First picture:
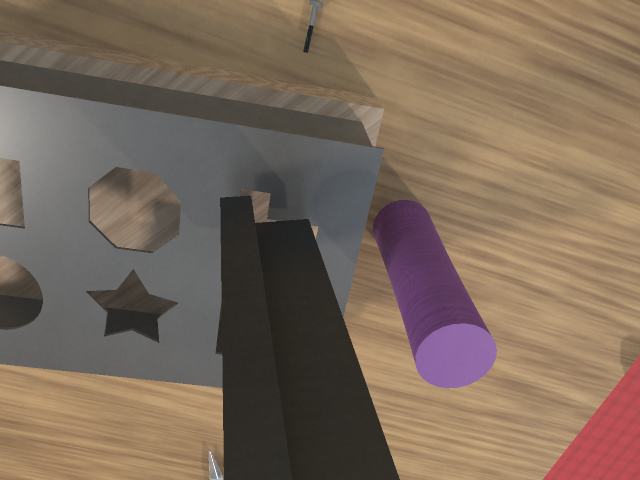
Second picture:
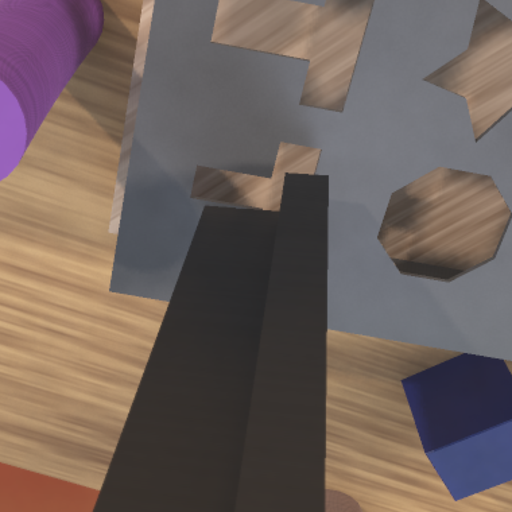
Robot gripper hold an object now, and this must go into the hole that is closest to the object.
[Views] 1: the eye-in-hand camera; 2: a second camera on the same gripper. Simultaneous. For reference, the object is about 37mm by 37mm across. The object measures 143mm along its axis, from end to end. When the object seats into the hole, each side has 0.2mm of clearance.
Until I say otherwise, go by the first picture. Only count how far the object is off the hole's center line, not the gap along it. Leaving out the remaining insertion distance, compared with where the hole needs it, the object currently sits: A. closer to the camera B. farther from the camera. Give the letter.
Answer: A
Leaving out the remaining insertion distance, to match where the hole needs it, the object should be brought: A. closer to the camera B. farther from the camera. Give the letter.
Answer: B
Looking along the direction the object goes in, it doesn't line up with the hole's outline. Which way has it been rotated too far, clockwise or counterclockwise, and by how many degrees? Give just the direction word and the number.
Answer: counterclockwise 10.2
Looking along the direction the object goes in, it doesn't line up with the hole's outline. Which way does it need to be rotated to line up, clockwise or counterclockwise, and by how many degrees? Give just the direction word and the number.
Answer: clockwise 10.2
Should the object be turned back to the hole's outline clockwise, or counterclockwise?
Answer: clockwise
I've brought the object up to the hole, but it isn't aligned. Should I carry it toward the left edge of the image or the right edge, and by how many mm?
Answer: The right edge, 4 mm
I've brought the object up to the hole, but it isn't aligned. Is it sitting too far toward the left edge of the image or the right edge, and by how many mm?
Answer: The left edge, 4 mm
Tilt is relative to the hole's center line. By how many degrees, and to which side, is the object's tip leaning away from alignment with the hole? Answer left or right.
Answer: 7.8 degrees, left
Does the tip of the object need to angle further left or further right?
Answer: Further right
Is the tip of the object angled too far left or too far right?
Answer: Too far left
